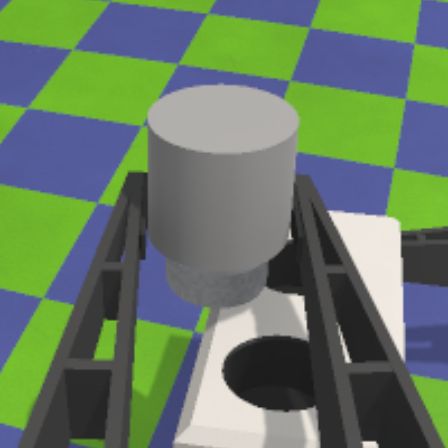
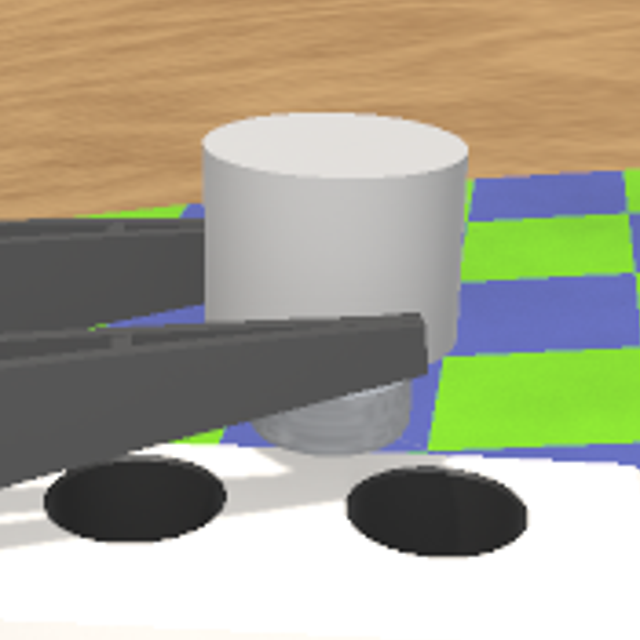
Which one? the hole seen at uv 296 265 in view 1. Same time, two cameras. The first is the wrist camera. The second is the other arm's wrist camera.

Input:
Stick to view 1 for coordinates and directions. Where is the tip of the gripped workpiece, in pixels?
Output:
(216, 280)
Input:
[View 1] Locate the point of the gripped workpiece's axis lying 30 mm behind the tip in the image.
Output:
(223, 121)
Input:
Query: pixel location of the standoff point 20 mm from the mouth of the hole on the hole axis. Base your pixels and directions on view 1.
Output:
(305, 169)
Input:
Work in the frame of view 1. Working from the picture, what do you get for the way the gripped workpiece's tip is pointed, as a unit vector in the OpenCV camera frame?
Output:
[0.00, 0.88, 0.47]
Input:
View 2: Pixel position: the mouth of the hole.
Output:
(437, 509)
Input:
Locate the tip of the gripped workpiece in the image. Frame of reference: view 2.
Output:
(328, 420)
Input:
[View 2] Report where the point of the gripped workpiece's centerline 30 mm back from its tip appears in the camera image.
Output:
(335, 152)
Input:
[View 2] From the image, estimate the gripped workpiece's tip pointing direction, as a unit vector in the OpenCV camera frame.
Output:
[0.00, 0.83, 0.56]
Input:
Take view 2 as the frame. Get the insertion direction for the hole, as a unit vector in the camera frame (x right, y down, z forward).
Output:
[0.00, 0.83, 0.56]
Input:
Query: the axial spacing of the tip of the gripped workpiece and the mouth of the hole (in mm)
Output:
3 mm
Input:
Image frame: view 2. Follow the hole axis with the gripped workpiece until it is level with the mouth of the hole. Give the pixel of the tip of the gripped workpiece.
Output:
(327, 443)
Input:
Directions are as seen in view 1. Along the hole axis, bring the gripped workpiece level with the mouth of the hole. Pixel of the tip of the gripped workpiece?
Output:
(215, 293)
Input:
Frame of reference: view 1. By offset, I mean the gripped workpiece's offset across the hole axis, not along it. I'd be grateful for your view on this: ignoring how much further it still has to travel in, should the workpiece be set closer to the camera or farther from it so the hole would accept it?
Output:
farther
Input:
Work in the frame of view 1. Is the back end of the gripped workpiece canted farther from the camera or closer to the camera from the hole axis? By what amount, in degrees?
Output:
0°
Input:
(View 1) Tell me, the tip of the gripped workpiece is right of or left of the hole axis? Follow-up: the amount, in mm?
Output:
Left, 14 mm
